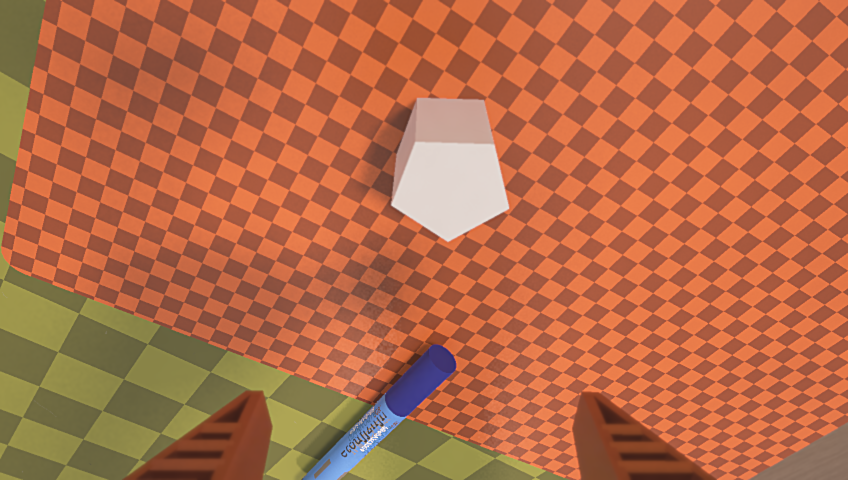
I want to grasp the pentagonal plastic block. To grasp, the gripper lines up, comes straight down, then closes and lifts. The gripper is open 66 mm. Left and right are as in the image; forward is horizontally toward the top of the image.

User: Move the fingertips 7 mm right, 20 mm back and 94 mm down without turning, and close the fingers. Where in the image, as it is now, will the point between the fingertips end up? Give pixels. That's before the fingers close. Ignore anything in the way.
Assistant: (443, 234)

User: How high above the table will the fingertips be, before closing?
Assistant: 18 mm

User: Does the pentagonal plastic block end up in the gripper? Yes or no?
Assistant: No

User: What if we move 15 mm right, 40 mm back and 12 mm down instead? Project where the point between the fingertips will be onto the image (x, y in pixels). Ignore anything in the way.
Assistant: (477, 466)
